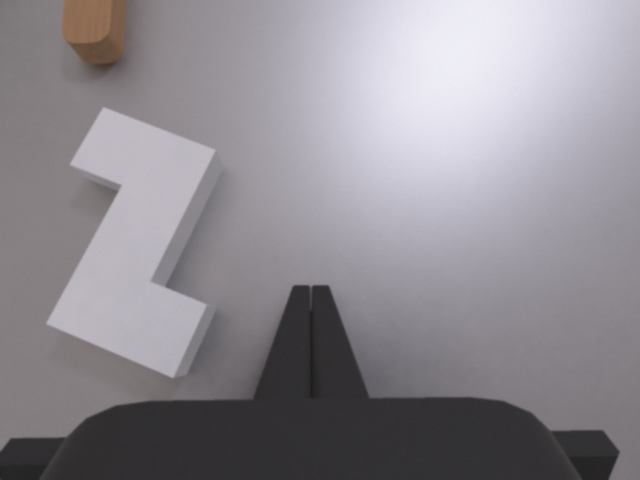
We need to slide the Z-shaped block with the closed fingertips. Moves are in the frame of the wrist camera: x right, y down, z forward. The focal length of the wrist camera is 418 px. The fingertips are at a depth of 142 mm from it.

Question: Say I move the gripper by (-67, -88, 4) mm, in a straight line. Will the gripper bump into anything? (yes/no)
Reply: yes

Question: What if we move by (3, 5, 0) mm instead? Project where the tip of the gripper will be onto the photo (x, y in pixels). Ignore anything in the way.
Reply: (320, 319)
